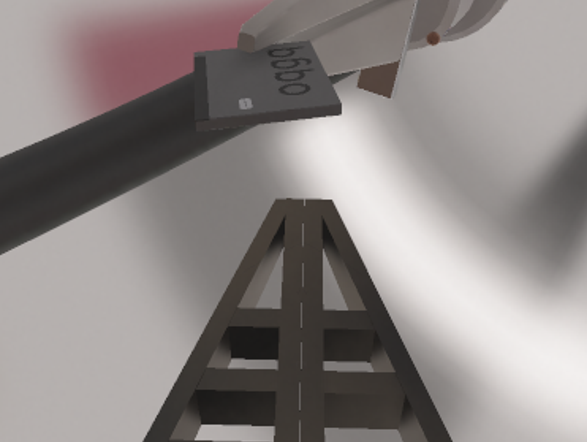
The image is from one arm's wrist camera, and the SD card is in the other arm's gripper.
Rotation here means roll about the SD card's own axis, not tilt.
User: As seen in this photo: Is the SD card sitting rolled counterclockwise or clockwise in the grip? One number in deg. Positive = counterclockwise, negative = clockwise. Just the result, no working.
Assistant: 14
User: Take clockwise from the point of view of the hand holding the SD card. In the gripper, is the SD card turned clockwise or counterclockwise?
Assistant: Clockwise
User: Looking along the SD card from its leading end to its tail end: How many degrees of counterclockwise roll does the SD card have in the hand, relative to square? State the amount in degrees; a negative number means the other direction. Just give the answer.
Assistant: 14
